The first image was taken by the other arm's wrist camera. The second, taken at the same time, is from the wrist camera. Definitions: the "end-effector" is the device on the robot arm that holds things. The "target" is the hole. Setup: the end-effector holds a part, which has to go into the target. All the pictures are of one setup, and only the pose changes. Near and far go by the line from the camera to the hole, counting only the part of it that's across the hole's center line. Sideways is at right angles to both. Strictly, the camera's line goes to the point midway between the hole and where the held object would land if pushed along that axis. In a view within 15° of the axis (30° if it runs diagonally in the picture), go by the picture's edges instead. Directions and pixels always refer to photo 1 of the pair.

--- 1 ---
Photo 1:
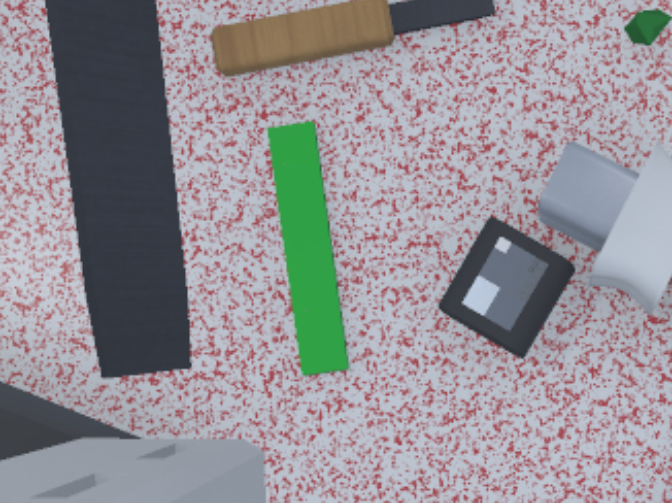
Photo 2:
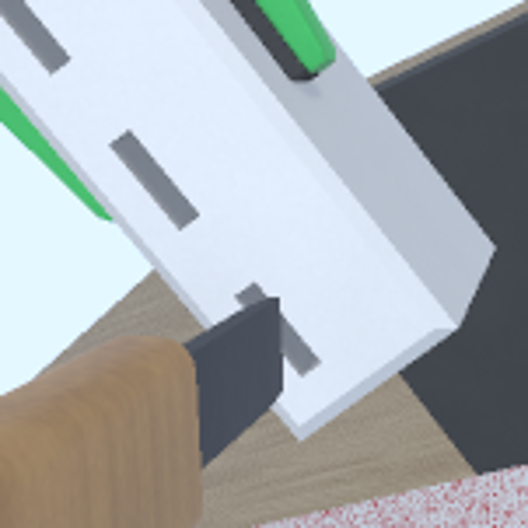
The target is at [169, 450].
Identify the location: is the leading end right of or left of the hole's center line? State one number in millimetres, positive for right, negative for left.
-2
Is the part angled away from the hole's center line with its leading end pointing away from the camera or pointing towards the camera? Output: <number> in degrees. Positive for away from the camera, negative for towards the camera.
3
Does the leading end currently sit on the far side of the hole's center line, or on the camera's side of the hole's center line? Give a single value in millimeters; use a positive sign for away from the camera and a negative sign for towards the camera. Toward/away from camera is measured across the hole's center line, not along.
1
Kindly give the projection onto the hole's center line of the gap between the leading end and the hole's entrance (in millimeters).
8 mm

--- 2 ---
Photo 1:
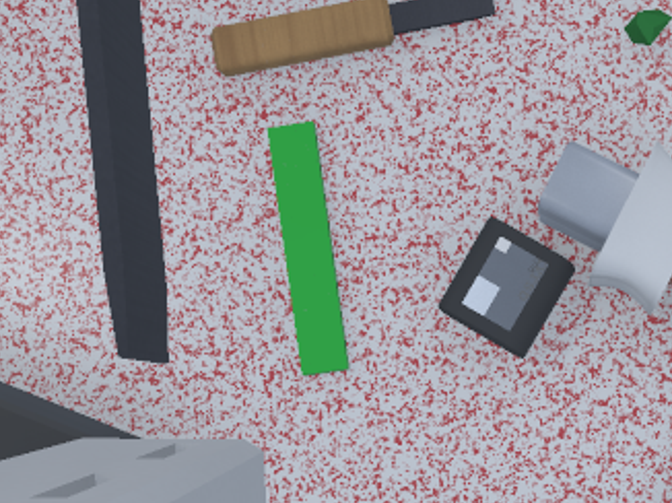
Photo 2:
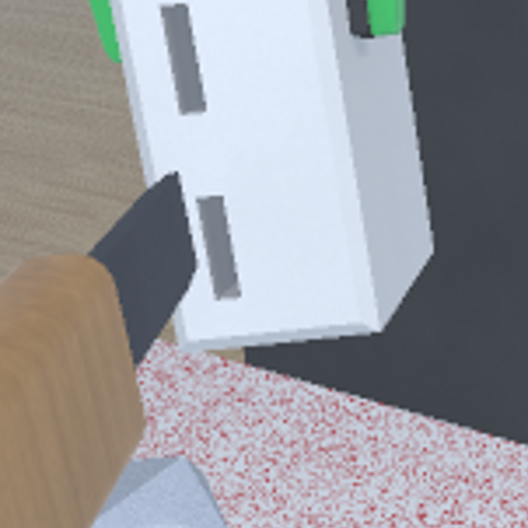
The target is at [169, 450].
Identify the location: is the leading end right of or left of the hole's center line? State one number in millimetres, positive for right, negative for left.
-2
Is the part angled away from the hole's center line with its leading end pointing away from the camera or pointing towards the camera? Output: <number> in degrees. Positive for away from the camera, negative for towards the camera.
-7
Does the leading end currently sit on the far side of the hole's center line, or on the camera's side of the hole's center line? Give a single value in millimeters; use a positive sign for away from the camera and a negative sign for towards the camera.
-5
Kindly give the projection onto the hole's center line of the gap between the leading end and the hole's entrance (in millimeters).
10 mm

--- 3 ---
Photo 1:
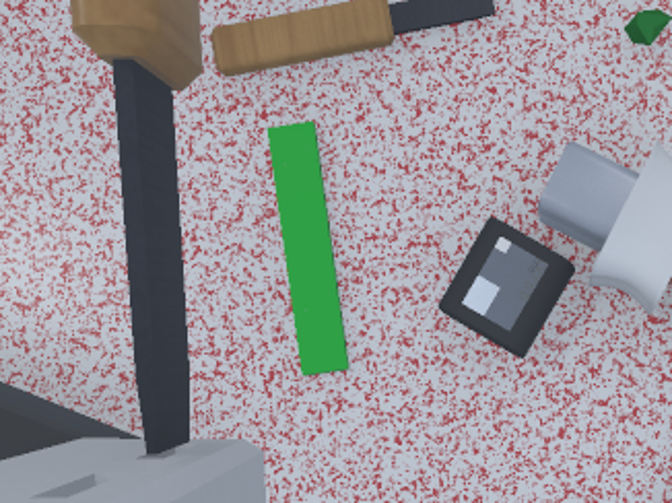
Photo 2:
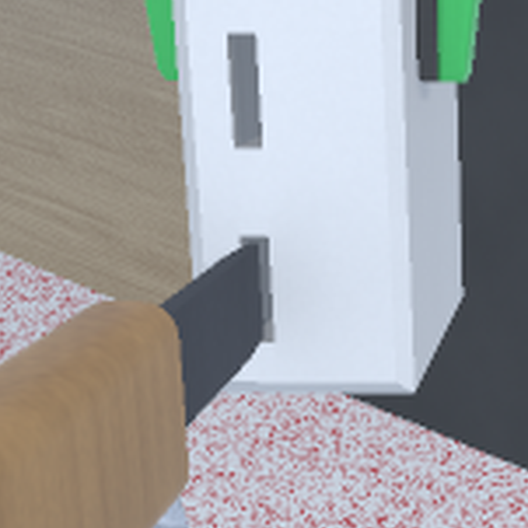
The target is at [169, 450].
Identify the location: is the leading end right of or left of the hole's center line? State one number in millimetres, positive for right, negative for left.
0
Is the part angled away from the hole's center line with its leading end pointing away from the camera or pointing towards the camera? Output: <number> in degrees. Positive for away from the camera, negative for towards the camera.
0
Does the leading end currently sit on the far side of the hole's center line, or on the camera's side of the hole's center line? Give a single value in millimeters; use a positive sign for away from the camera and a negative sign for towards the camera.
0
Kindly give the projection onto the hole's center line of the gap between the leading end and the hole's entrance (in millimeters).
0 mm

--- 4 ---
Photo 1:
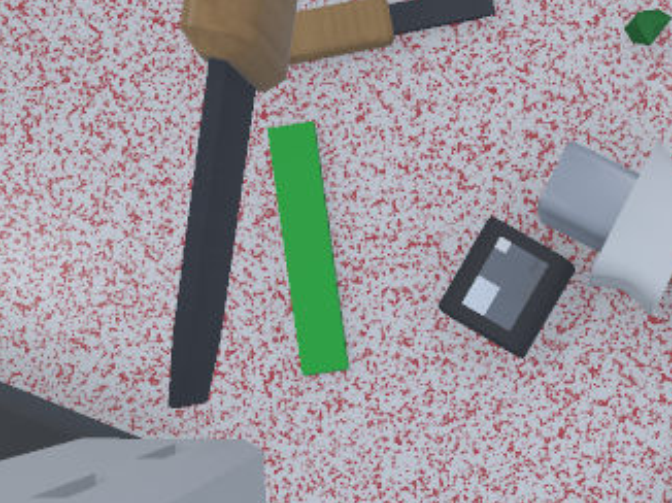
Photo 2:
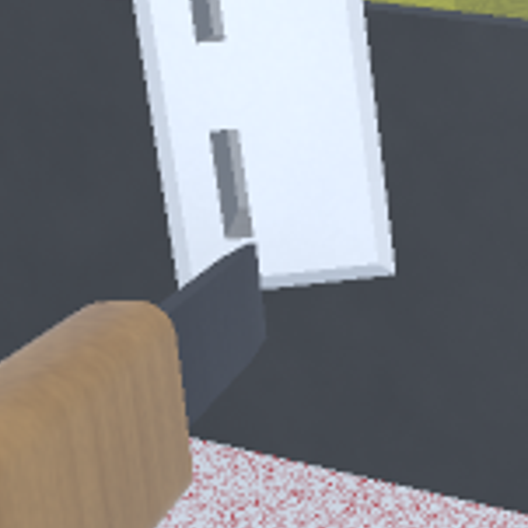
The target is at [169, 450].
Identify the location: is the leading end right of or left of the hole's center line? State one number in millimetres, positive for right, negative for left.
2
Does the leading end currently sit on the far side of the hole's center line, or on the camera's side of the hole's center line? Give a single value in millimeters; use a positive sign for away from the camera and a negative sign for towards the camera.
11
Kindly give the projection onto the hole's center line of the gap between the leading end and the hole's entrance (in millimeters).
4 mm
